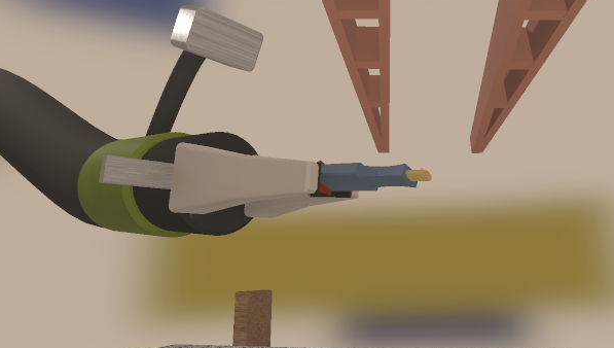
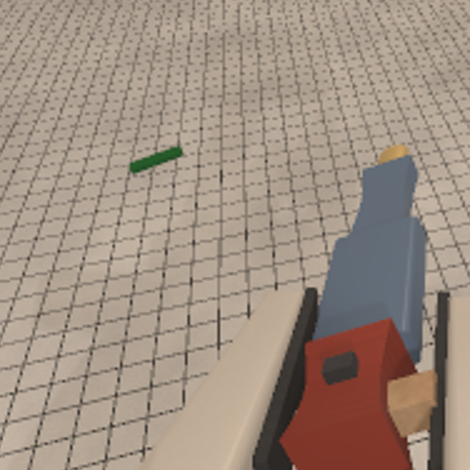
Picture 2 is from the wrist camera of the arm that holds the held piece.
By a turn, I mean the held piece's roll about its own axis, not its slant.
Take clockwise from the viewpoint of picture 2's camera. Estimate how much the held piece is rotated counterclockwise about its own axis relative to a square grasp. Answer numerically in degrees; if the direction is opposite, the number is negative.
+21
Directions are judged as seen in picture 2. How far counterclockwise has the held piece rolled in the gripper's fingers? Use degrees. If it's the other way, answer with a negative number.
+21
